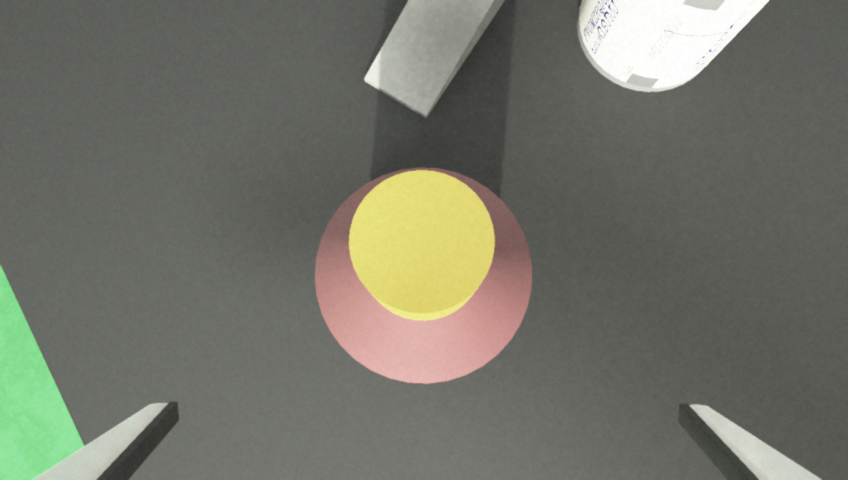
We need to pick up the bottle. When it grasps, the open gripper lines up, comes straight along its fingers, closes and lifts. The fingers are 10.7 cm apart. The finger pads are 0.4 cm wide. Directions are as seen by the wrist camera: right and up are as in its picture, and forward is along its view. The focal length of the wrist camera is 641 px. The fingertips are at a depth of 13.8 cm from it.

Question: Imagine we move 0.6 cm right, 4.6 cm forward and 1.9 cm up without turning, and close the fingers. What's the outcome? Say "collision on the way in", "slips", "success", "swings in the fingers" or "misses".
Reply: success

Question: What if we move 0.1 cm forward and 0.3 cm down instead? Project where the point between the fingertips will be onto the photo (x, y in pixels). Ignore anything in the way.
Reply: (426, 422)

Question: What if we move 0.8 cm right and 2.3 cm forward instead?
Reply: (461, 386)

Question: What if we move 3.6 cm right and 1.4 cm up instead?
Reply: (596, 344)

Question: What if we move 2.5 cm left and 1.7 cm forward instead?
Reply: (322, 392)

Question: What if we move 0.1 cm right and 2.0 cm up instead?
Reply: (433, 317)

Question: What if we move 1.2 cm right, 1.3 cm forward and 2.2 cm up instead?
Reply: (477, 303)
